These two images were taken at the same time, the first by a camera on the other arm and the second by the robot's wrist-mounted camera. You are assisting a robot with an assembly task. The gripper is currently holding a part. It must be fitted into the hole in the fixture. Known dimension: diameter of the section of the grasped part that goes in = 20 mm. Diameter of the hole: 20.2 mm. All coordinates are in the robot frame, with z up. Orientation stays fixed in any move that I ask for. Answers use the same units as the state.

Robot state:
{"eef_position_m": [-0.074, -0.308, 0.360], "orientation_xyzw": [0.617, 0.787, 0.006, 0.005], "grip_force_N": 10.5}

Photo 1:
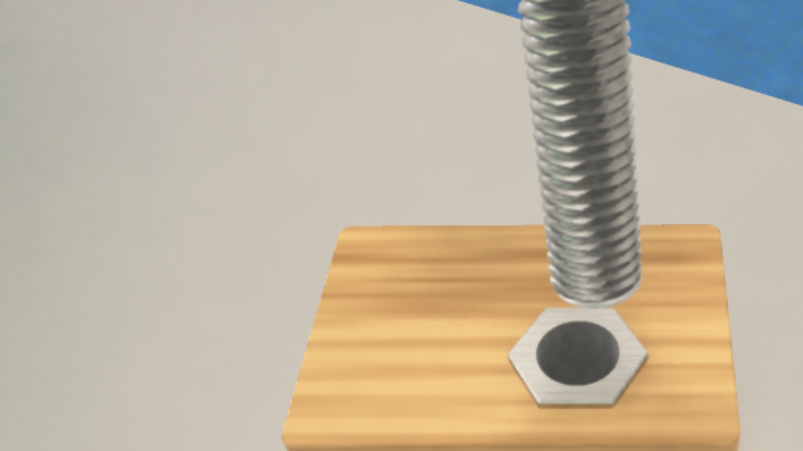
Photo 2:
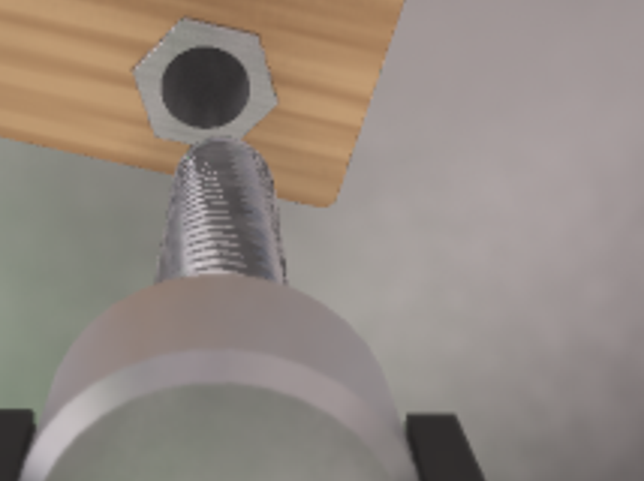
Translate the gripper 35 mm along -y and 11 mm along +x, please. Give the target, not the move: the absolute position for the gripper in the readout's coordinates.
[-0.063, -0.343, 0.360]
